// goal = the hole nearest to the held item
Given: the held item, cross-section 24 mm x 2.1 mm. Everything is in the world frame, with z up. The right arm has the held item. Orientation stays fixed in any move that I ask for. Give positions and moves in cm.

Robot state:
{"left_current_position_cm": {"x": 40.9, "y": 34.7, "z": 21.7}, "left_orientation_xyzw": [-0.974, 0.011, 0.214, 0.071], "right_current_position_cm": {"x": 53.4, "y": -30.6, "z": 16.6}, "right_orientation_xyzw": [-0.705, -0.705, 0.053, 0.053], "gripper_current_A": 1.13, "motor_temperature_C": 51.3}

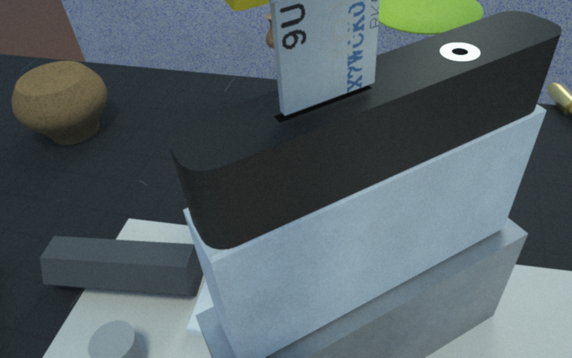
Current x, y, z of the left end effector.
{"x": 40.9, "y": 34.7, "z": 21.7}
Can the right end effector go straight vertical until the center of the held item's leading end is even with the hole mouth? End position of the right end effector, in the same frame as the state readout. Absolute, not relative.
{"x": 53.4, "y": -30.6, "z": 16.5}
